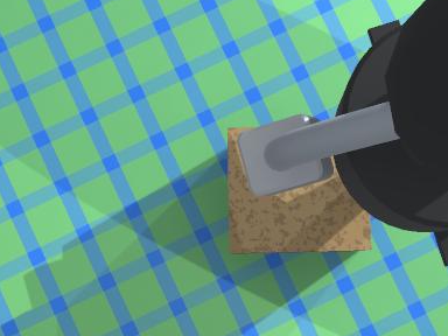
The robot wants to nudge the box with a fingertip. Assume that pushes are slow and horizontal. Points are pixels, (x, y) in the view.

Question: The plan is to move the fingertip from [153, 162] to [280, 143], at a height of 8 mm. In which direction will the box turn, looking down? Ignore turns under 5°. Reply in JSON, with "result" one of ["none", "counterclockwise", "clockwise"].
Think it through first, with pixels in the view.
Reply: In the view, it goes mostly right.
The center of mass is at [297, 193].
The push's line passes above the center of mass.
Pushing right, above the center of mass, turns it clockwise.
Answer: {"result": "clockwise"}
